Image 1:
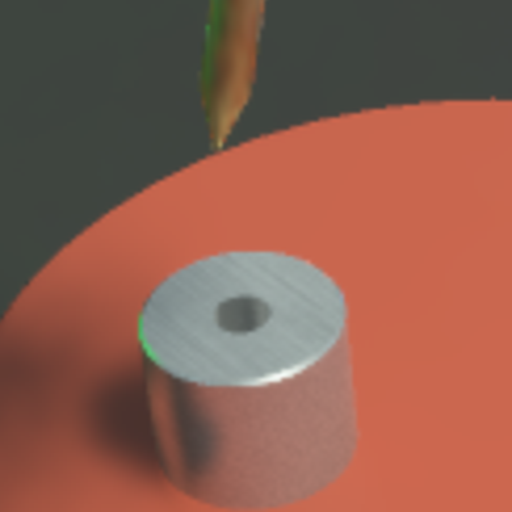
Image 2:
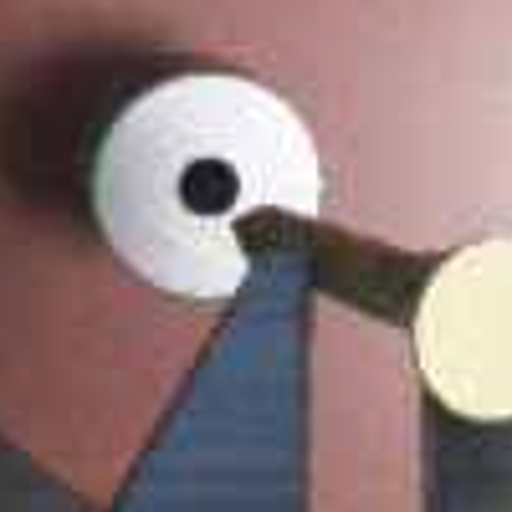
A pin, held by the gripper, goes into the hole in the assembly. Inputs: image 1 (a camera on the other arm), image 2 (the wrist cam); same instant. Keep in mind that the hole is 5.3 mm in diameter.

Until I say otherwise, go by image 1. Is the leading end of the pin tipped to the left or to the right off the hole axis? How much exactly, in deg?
Left, 12 deg
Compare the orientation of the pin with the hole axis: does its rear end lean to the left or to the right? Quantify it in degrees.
Right, 12 deg
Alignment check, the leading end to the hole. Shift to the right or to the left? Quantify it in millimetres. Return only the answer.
0 mm
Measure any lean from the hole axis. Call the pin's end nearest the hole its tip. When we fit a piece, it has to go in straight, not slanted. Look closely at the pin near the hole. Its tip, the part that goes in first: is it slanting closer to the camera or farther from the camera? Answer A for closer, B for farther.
B
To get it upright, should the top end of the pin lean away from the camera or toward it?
away
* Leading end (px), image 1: (216, 147)
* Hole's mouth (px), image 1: (241, 314)
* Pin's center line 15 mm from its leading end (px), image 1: (235, 14)
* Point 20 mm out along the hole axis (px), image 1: (220, 142)
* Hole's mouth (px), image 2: (209, 187)
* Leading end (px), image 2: (233, 222)
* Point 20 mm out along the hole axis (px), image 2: (243, 228)
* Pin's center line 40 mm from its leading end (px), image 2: (475, 318)
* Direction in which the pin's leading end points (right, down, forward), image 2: [-0.40, -0.13, 0.91]
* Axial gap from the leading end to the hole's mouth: 19 mm
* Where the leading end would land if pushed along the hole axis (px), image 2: (202, 183)
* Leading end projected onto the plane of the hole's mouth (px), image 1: (237, 311)
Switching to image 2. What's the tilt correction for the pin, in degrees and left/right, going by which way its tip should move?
12° right
